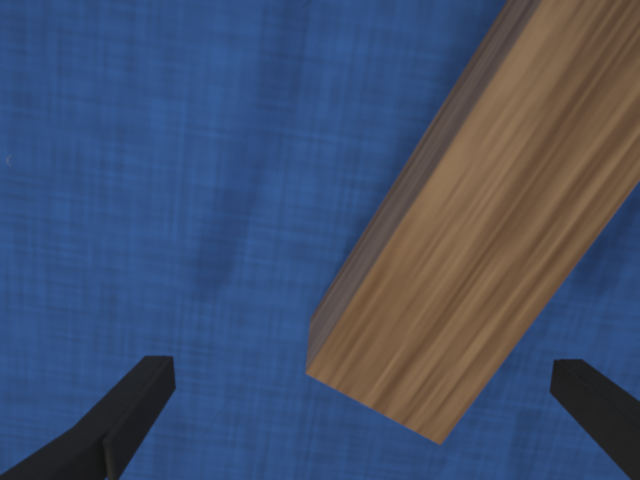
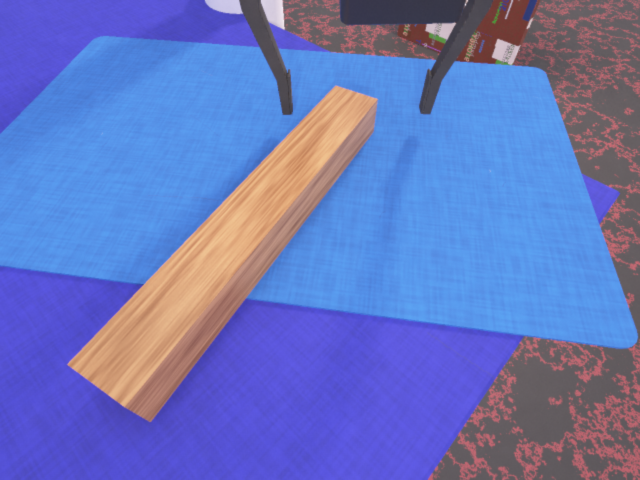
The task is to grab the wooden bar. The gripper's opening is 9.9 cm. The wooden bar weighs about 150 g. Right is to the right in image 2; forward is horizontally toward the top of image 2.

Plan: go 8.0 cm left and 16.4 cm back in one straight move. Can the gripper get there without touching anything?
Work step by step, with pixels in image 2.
Path of the gripper's tip: (356, 110) to (222, 299)
Height above the table: 1.2 cm to 1.2 cm
Nothing is in the way.
Answer: Yes
